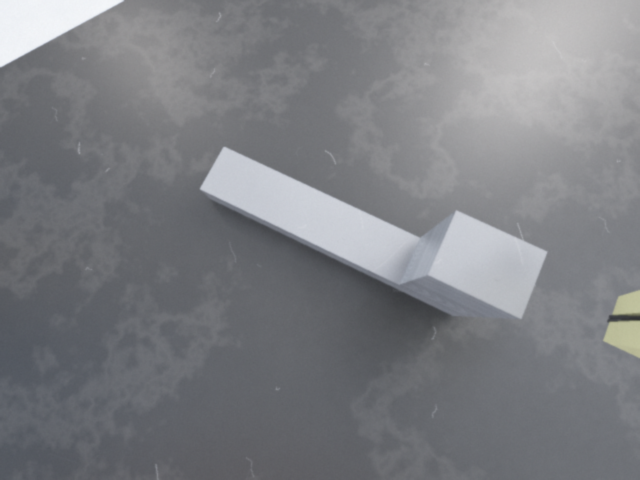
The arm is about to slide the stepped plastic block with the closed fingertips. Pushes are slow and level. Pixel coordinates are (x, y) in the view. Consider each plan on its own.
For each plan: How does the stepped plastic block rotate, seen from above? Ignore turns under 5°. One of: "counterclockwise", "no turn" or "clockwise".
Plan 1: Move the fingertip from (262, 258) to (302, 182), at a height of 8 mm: clockwise
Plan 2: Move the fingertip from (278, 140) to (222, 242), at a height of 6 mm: counterclockwise
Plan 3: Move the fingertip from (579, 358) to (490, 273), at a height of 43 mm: no turn
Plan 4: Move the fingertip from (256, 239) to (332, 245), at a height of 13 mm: clockwise
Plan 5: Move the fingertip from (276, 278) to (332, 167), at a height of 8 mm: clockwise
